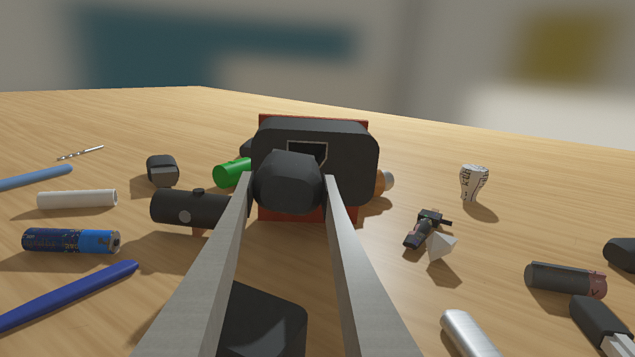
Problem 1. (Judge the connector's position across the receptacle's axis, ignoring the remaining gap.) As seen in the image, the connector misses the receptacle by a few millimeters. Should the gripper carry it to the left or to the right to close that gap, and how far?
To the right, 9 mm

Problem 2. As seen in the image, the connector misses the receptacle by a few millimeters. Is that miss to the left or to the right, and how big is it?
To the left, 9 mm

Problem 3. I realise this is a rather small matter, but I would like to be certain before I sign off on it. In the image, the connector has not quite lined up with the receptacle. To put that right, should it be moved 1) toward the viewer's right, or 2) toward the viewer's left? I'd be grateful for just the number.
1

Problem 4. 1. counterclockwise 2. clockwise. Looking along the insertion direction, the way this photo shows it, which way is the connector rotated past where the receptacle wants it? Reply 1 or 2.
2

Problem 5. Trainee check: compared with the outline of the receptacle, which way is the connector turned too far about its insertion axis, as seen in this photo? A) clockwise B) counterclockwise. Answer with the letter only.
A

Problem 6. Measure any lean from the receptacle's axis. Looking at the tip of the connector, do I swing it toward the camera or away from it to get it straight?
Toward

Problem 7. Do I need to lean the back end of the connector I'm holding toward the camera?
No.

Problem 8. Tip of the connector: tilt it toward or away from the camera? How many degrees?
Toward, 5°
